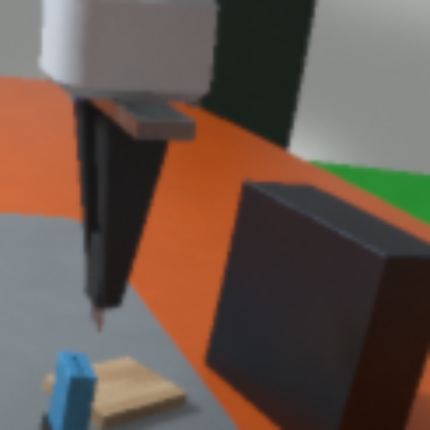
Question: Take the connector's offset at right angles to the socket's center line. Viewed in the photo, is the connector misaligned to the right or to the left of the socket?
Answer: Right
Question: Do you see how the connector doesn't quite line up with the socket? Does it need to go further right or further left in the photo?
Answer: It needs to go further left.
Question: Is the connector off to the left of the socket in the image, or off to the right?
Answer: It's off to the right.
